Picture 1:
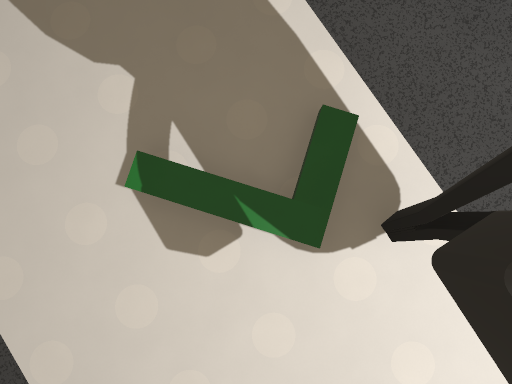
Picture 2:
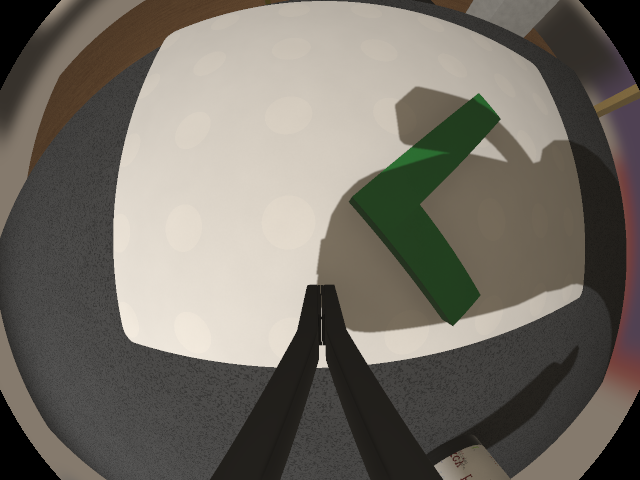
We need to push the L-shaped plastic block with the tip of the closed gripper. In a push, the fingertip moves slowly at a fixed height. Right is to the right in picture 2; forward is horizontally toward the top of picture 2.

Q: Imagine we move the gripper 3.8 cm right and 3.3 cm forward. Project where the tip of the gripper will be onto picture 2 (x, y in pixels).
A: (403, 225)

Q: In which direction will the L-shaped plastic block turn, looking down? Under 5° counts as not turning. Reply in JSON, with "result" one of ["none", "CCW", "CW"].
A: {"result": "none"}

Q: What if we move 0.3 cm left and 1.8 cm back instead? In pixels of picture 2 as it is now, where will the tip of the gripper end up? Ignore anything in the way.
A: (314, 336)

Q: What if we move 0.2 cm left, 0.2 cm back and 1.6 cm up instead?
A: (317, 315)

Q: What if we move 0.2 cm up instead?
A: (321, 301)

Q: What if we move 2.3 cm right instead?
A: (372, 299)
